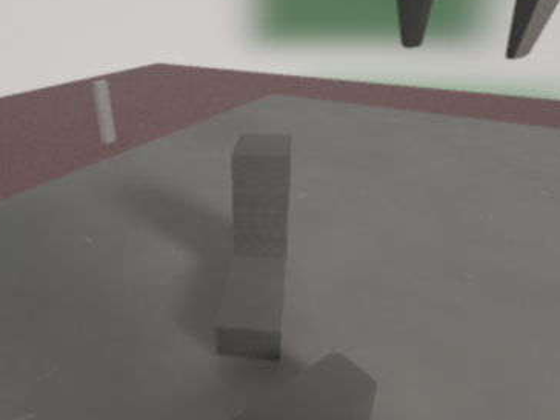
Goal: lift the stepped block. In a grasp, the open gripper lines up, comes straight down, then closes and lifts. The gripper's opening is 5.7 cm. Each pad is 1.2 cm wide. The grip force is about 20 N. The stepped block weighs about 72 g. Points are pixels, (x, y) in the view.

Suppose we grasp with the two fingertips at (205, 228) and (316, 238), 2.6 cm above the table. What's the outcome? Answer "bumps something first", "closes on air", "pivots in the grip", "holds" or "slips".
holds
